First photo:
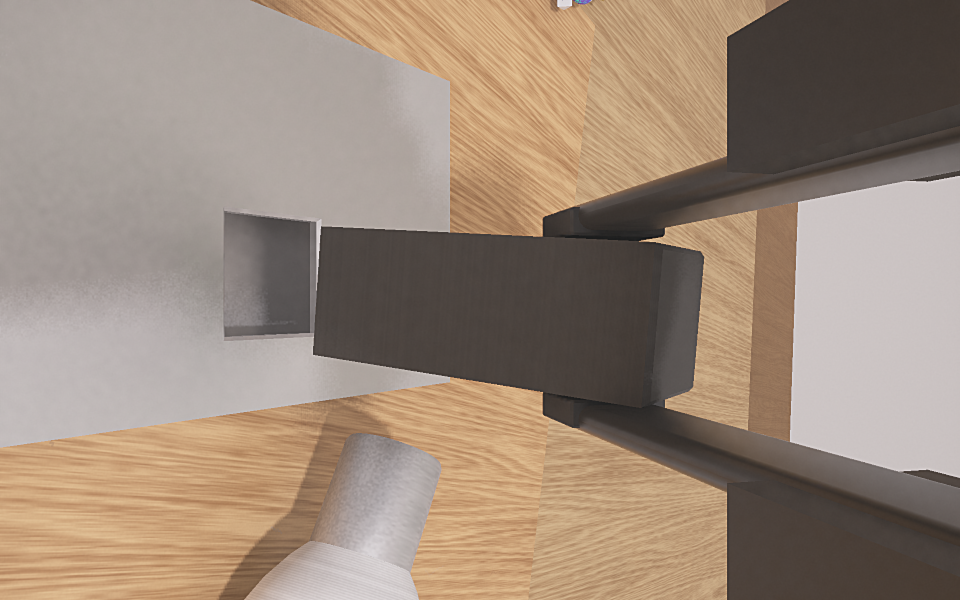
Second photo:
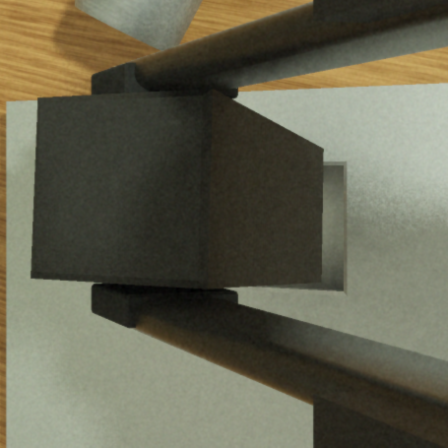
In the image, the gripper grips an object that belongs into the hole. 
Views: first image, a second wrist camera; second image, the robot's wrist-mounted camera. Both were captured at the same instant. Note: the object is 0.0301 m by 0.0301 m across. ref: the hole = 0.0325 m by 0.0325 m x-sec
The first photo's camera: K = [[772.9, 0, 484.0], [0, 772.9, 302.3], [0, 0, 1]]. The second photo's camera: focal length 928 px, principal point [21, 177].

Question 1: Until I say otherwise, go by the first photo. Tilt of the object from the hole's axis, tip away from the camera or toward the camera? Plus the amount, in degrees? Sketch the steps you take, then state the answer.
Tip at [355, 291]
50 mm back along its center line: [532, 309]
If it were straight, that would be at [527, 289]
The difference has a component of 4.9 px away from the camera
At about 2.32 px/mm, that's 4.9 / 2.32 = 2.1 mm
Its rear end leans asin(2.1 / 50) = 2° that way, so its tip points toward the camera
Final answer: 2 degrees toward
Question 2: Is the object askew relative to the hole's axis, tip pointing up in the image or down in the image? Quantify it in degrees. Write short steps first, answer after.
Tip at [355, 291]
50 mm back along its center line: [532, 309]
If it were straight, that would be at [527, 289]
The difference has a component of 20.2 px down in the image
At about 4.61 px/mm, that's 20.2 / 4.61 = 4.4 mm
Its rear end leans asin(4.4 / 50) = 5° that way, so its tip points up in the image
Final answer: 5 degrees up
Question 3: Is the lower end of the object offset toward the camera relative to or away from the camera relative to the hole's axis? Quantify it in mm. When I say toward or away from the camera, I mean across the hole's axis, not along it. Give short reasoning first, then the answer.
Tip at [355, 291], hole at [275, 275]
Gap along the axis ≈ 30.6 mm
Pushed straight in, it lands at [272, 292]
Its miss has a component of 4.3 px toward the camera
Scale that way ≈ 2.84 px/mm
Offset = 4.3 / 2.84 = 1.5 mm
Final answer: 1.5 mm toward
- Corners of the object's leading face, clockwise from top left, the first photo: [320, 231], [393, 239], [386, 343], [313, 348]
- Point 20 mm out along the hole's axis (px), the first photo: [328, 274]
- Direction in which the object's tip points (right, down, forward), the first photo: [-0.86, -0.09, 0.51]
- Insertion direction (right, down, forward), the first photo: [-0.83, 0.00, 0.55]
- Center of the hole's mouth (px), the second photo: [278, 227]
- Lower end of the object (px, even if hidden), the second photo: [257, 214]
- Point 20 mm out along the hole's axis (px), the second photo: [261, 230]
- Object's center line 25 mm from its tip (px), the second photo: [225, 208]
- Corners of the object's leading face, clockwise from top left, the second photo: [201, 156], [319, 154], [317, 276], [198, 270]
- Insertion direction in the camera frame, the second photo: [0.45, 0.00, 0.89]
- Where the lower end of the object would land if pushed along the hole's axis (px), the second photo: [283, 210]
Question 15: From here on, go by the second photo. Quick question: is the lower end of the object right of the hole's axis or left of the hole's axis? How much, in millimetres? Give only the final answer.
1.4 mm right
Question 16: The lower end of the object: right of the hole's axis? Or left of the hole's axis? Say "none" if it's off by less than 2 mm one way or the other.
none
